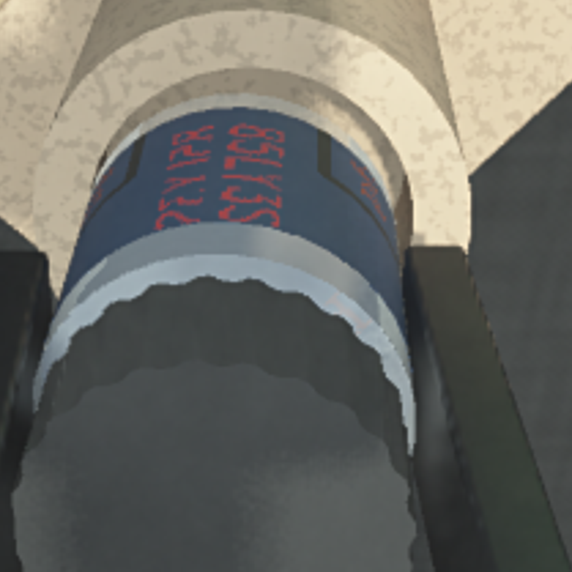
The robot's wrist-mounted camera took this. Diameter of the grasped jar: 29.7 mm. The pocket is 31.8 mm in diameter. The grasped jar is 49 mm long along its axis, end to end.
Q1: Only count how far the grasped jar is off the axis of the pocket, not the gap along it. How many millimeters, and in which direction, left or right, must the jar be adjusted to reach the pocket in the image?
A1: 0.9 mm, right

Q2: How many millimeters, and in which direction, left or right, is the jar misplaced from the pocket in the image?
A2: 0.9 mm, left
